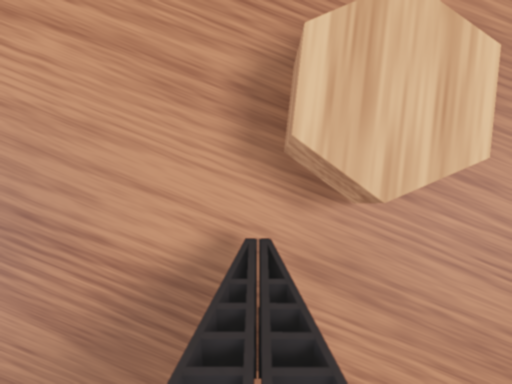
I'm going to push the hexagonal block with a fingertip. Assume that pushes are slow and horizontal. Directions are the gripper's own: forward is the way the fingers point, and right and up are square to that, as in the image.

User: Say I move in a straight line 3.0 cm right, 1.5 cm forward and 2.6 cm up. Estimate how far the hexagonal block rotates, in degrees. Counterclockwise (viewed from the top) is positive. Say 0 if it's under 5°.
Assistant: 8
